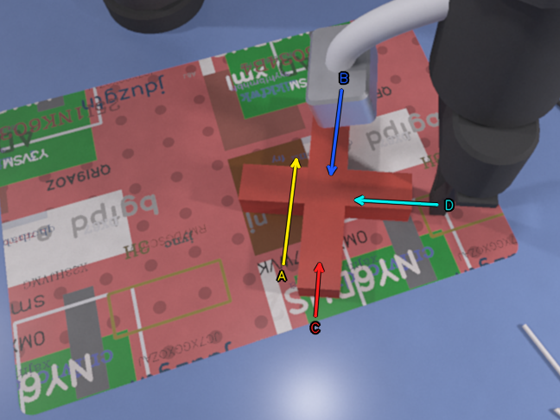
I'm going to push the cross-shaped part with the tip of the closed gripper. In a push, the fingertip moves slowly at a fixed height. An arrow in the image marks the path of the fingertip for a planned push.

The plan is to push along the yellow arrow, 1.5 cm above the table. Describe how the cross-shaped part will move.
It slides, and turns clockwise by about 30° (seen from above).
